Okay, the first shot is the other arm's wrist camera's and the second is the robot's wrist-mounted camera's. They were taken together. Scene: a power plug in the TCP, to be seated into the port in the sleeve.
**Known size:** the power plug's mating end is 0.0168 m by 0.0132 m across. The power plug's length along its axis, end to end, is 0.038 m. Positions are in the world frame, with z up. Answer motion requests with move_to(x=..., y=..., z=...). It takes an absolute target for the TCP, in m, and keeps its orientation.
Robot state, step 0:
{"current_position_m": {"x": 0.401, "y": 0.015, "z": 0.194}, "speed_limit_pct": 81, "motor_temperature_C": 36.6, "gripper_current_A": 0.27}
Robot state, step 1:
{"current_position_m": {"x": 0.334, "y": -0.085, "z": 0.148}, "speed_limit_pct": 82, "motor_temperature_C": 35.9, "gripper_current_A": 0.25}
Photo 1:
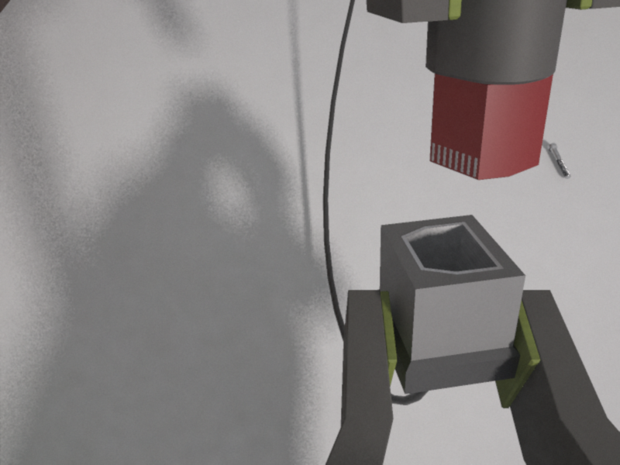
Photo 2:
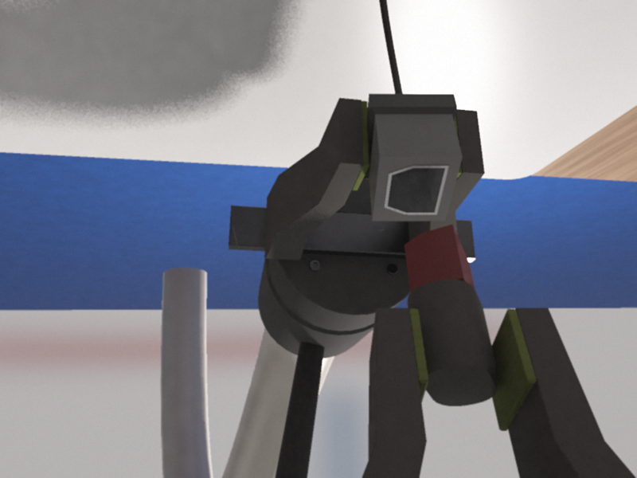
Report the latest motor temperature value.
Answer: 35.9 C
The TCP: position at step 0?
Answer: {"x": 0.401, "y": 0.015, "z": 0.194}
